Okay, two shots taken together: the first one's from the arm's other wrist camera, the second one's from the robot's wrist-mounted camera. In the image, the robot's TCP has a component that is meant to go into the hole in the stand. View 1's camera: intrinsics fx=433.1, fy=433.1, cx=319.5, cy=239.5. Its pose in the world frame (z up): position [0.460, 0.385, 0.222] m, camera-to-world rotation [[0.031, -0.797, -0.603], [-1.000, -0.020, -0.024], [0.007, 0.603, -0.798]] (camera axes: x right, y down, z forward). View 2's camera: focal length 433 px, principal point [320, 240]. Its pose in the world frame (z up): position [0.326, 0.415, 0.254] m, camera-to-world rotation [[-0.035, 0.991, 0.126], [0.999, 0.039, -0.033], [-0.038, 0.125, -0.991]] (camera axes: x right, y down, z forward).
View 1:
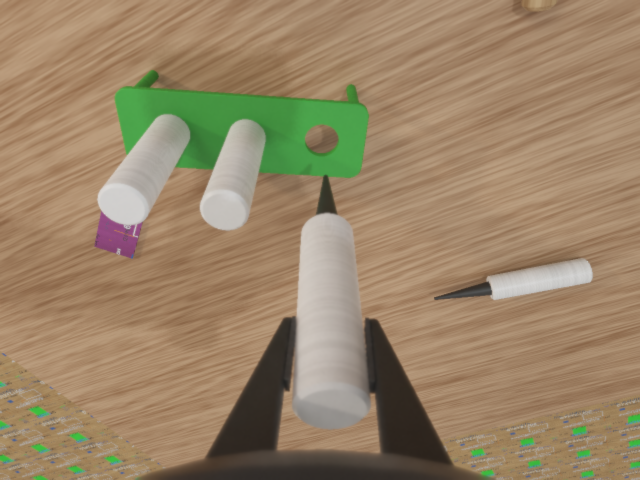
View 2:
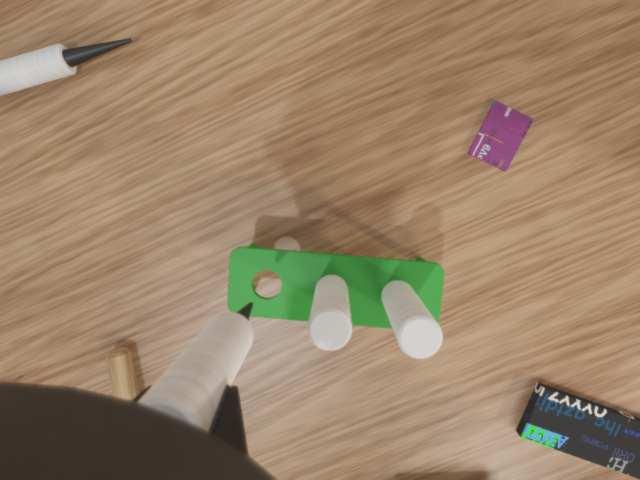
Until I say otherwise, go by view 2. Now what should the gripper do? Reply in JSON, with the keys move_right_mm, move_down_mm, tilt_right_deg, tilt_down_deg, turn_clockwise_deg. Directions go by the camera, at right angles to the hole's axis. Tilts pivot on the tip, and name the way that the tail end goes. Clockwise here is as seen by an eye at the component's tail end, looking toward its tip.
{"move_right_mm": 1.2, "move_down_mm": -0.6, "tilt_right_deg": 0, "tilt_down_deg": 0, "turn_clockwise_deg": 0}
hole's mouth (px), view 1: [321, 140]
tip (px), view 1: [325, 176]
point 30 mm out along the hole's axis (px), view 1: [322, 172]
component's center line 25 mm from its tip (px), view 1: [326, 212]
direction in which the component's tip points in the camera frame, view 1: [0.00, -0.60, 0.80]
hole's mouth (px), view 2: [266, 284]
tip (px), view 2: [251, 304]
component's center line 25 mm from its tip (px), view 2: [238, 322]
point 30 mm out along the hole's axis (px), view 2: [255, 299]
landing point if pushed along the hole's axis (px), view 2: [264, 285]
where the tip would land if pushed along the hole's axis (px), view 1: [324, 139]
